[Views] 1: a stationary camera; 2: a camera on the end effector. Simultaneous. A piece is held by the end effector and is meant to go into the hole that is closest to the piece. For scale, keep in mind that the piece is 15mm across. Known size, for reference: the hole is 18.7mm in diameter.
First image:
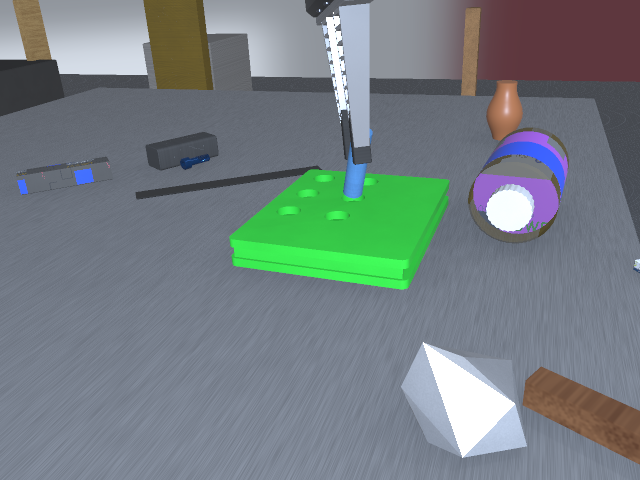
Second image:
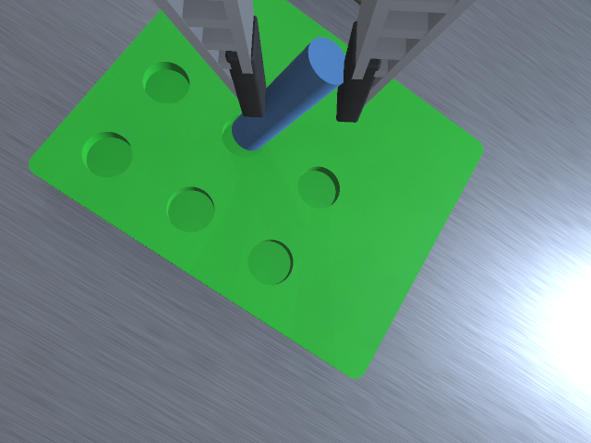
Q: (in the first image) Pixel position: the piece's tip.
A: (352, 192)
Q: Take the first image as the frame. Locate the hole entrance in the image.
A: (353, 197)
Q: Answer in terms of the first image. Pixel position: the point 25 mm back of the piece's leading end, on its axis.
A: (356, 166)
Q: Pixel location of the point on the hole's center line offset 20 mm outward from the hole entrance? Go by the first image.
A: (352, 173)
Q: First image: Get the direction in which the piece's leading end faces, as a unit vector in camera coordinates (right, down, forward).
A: [-0.09, 0.72, 0.69]
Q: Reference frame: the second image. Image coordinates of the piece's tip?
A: (248, 133)
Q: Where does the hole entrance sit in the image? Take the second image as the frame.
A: (244, 136)
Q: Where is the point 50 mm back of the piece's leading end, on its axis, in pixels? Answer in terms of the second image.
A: (317, 71)
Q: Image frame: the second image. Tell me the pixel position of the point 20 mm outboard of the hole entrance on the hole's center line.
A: (248, 116)
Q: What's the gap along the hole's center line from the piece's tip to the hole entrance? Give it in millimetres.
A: 5.2 mm
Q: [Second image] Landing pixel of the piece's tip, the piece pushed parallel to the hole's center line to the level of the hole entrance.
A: (247, 137)
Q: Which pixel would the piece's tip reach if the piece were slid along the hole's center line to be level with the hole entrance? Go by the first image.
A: (352, 198)
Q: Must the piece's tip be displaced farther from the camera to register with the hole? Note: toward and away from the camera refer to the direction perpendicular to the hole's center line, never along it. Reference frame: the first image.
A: Yes
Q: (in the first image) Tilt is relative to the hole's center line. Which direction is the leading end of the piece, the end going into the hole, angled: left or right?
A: left
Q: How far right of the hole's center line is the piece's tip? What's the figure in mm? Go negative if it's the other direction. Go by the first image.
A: -0.4
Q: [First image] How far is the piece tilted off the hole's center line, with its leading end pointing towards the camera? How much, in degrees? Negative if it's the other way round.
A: -19
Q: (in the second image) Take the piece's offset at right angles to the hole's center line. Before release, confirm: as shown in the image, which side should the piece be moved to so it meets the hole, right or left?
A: Left
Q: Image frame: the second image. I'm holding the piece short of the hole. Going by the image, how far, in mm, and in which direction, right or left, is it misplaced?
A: 1.5 mm, right
